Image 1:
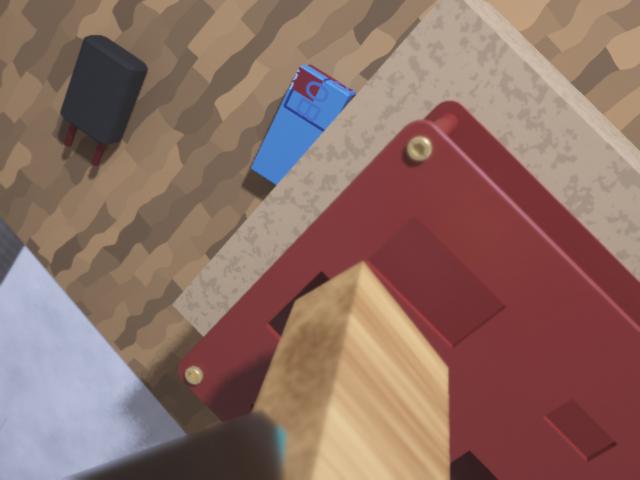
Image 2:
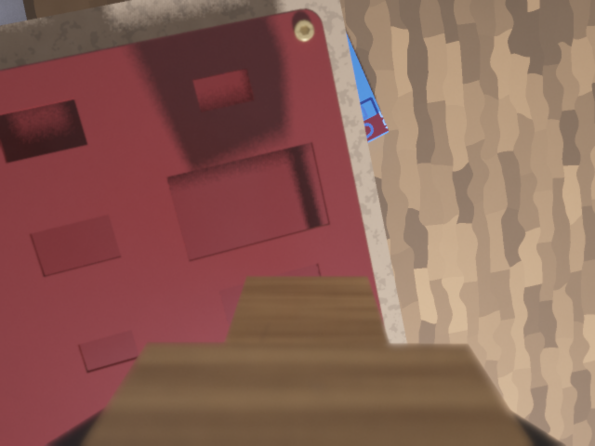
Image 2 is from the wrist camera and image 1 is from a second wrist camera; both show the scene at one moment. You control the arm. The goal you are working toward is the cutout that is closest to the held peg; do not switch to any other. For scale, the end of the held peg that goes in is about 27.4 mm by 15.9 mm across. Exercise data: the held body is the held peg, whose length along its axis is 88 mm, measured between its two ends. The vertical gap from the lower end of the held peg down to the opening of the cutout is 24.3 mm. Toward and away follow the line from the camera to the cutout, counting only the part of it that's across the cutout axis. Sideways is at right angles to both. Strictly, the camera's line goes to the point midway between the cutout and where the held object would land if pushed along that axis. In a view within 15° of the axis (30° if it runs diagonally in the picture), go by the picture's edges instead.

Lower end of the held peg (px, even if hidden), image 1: (372, 330)
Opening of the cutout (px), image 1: (433, 283)
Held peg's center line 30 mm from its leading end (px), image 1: (352, 446)
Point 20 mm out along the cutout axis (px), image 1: (415, 322)
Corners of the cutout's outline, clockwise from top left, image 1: (365, 261), (414, 215), (506, 307), (451, 348)
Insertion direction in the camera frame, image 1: [0.34, -0.31, 0.89]
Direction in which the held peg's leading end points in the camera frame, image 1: [0.17, -0.45, 0.88]
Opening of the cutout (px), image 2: (276, 304)
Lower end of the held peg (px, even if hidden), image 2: (307, 307)
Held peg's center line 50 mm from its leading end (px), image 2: (306, 431)
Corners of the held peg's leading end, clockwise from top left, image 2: (252, 279), (361, 279), (360, 334), (253, 334)
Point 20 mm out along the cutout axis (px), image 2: (289, 329)
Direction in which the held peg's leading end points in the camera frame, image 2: [0.02, -0.22, 0.98]
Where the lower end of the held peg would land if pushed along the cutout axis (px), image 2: (288, 280)
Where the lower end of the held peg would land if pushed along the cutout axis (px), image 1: (400, 283)
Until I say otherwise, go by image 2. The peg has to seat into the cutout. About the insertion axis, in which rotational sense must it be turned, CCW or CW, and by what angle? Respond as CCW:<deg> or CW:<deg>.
CCW:12
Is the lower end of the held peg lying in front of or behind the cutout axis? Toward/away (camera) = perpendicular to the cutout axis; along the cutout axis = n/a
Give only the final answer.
In front
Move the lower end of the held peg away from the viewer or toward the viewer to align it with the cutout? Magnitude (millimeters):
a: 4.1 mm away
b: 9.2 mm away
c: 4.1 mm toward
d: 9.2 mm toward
a
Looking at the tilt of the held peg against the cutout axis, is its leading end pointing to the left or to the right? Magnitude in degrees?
Right, 12°
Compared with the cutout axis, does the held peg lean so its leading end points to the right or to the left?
Right
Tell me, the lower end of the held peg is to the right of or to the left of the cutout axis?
Right
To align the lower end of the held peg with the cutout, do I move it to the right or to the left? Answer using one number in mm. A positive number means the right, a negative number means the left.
-6.2
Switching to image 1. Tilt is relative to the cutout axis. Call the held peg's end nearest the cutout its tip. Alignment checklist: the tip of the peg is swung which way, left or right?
left
